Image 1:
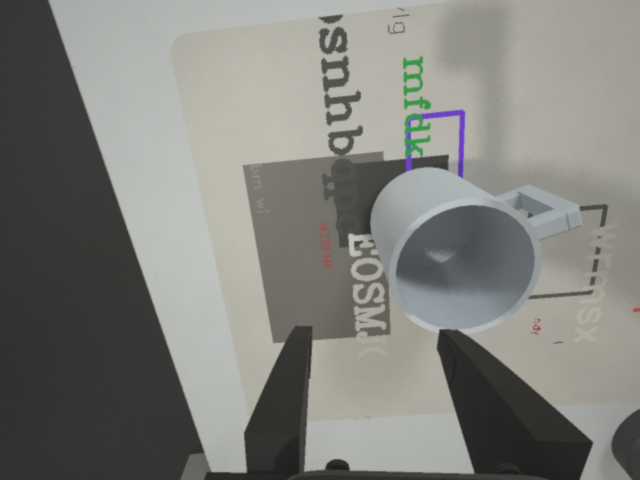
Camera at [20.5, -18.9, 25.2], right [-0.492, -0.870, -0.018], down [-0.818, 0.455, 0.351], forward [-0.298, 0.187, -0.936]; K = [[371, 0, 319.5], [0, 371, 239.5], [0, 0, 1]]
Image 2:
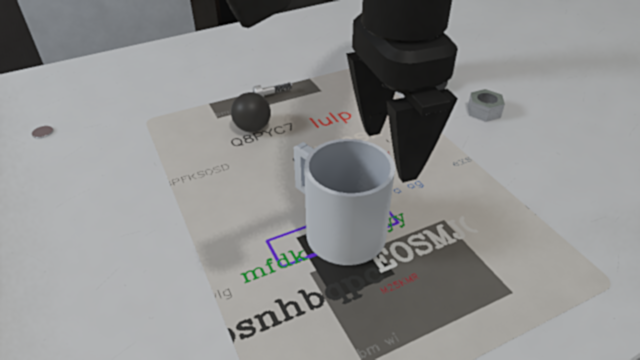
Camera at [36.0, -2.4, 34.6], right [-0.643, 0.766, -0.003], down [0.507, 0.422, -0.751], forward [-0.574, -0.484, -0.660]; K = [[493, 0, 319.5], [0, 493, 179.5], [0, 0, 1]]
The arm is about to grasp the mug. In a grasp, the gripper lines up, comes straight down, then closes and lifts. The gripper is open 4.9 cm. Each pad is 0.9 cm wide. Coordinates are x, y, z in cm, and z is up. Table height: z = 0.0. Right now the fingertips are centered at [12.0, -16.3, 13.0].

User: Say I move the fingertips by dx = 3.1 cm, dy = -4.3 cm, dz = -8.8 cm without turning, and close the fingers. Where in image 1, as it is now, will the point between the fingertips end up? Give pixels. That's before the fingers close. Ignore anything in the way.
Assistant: [399, 173]

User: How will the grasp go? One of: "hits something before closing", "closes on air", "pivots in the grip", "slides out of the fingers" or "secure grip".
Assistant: hits something before closing

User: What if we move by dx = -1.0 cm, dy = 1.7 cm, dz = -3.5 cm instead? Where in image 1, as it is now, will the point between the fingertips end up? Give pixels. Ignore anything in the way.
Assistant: [345, 324]

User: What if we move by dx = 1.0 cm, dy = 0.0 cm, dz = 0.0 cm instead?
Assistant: [363, 318]

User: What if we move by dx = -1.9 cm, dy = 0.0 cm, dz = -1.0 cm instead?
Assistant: [391, 355]

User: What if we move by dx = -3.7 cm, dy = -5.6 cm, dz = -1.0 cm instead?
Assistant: [533, 334]

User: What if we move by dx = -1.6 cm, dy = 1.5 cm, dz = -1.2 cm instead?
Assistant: [356, 362]

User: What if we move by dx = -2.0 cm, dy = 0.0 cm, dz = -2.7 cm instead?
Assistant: [387, 335]

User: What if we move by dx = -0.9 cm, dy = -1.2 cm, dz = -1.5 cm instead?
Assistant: [405, 320]

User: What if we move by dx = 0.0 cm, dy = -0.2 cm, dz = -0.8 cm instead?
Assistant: [377, 323]
